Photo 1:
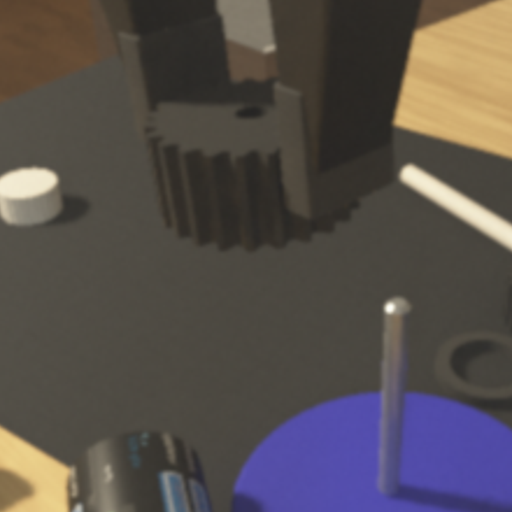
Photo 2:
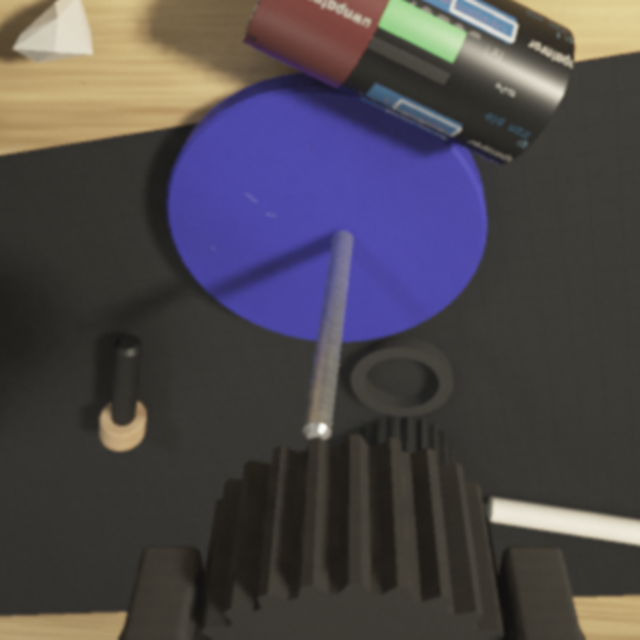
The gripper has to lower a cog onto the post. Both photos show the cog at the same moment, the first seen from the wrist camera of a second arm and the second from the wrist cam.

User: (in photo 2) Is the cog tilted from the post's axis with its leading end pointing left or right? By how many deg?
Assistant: 4 degrees left

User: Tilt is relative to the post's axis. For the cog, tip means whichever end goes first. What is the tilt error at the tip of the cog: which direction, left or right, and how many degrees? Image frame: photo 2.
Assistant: Left, 4°

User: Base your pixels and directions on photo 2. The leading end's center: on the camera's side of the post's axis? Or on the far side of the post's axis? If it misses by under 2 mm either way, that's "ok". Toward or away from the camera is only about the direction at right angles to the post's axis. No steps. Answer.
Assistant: camera's side

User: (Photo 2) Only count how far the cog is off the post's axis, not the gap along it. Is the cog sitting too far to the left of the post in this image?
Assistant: No

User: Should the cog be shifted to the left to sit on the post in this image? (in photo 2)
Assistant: Yes
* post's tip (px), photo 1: [398, 302]
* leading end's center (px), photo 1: [261, 201]
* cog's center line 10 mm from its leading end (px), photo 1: [255, 150]
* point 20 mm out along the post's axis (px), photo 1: [402, 222]
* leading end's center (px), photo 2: [351, 520]
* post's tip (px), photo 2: [316, 436]
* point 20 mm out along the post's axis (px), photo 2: [302, 541]
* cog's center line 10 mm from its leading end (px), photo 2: [351, 601]
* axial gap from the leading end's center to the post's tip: 32 mm
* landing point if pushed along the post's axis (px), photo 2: [365, 337]
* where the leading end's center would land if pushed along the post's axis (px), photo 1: [269, 339]
